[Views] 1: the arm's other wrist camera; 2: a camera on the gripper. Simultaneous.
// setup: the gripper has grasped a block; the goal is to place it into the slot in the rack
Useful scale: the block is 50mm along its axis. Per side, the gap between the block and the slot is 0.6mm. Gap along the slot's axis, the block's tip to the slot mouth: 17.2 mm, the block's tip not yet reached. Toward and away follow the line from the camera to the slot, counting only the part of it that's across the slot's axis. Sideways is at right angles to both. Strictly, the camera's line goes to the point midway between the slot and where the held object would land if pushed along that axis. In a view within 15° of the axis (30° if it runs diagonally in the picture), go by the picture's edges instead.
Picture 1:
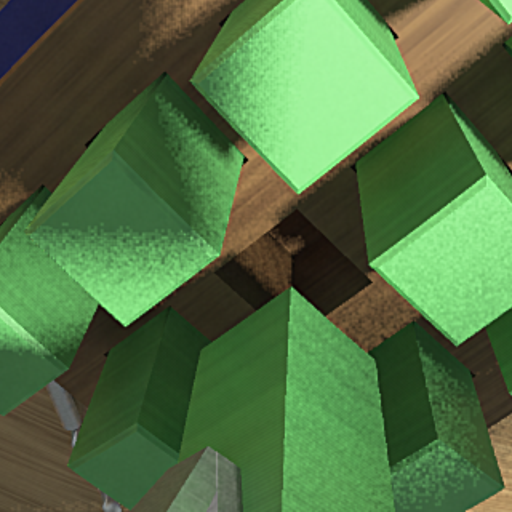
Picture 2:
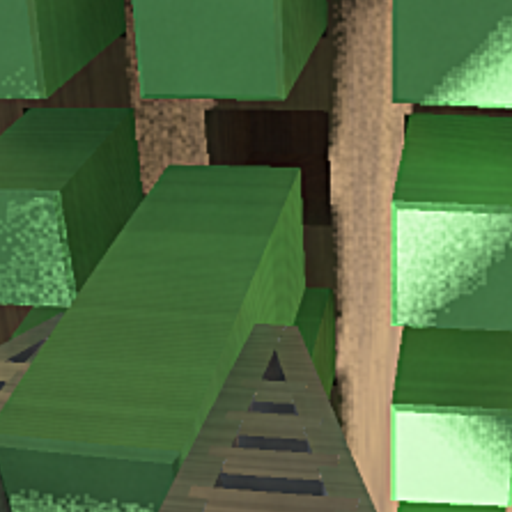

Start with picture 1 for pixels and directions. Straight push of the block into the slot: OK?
Yes. It's lined up and straight, so slide it straight in.
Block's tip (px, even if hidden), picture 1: (288, 353)
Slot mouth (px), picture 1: (293, 278)
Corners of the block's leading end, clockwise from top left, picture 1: (209, 347), (290, 289), (367, 356), (286, 409)
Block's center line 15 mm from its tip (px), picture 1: (284, 438)
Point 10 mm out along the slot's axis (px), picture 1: (291, 318)
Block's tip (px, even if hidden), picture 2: (239, 224)
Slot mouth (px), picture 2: (268, 168)
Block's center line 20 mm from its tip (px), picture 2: (194, 314)
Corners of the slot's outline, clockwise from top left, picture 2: (203, 108), (328, 110), (331, 226), (212, 221)
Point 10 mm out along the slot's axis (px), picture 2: (252, 200)
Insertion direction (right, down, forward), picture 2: [0.08, -0.49, 0.87]
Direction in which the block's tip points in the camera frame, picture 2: [0.08, -0.49, 0.87]
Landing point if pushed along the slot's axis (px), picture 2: (268, 165)
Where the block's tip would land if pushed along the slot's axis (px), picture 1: (291, 279)

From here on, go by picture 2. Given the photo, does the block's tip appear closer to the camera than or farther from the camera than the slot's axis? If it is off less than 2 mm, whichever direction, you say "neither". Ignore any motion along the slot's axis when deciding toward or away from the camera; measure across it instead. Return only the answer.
neither

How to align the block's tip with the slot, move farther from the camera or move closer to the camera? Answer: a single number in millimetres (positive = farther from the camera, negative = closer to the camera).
0.3
